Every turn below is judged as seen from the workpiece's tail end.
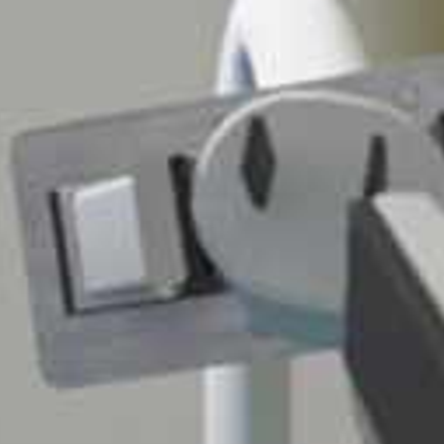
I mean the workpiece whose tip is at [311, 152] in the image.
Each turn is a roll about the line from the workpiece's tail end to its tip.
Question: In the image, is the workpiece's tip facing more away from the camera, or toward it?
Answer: Toward

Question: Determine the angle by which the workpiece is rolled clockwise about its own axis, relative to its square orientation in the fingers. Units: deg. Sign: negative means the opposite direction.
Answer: -19
